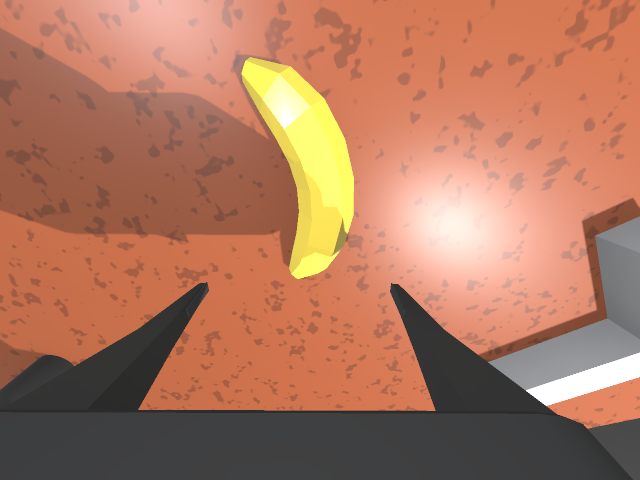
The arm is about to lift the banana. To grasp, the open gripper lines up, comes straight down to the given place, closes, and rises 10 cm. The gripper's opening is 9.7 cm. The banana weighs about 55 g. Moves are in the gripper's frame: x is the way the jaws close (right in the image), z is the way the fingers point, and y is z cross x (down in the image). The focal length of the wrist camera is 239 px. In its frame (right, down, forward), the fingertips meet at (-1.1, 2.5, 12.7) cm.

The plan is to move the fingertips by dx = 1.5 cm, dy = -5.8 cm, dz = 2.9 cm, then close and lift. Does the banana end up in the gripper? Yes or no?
Yes
